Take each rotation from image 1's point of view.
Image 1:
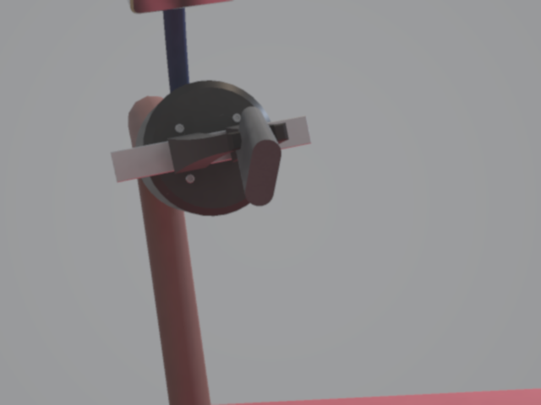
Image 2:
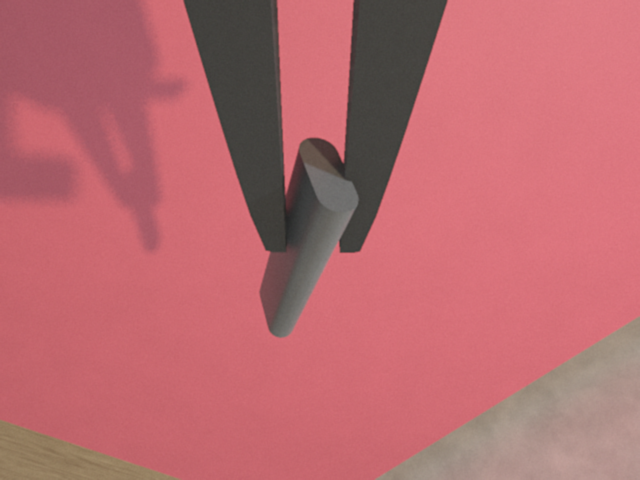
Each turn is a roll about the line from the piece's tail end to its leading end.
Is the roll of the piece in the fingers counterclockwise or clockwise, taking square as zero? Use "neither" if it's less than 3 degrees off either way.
Clockwise
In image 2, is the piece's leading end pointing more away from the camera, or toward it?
Away
